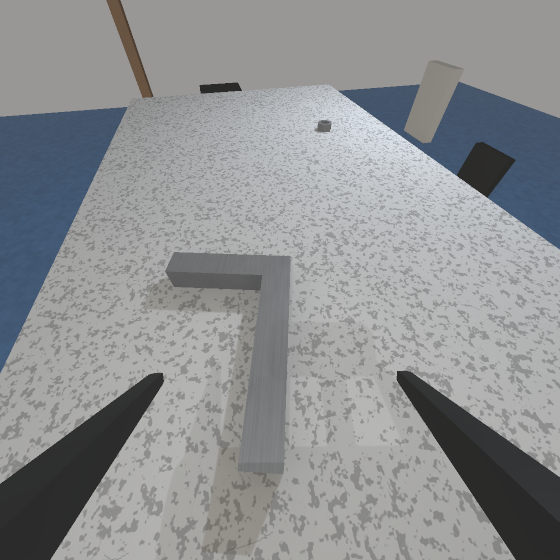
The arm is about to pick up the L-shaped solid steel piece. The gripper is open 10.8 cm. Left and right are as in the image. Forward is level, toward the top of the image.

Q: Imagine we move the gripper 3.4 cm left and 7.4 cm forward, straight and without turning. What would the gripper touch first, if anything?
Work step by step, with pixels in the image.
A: Path of the gripper's tip: [280, 376] to [229, 260]
Height above the table: 7.7 cm to 7.7 cm
Nothing is in the way.
Answer: Nothing
